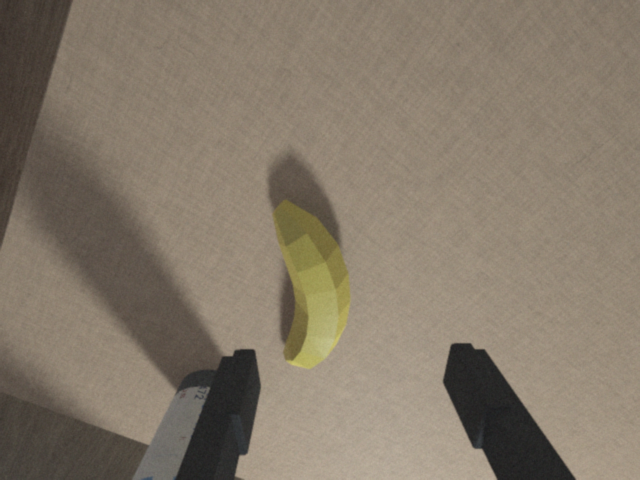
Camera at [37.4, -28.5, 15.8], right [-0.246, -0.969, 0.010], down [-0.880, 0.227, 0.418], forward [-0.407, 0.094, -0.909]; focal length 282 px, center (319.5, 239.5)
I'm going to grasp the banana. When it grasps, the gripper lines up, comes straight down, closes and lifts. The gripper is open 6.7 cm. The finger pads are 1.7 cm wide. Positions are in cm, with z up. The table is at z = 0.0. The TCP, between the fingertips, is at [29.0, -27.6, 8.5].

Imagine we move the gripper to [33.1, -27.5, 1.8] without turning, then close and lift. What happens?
A finger catches its edge, and pushes it aside.

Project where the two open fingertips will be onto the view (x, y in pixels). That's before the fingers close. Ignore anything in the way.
[254, 206] and [384, 202]

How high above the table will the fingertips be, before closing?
1.8 cm
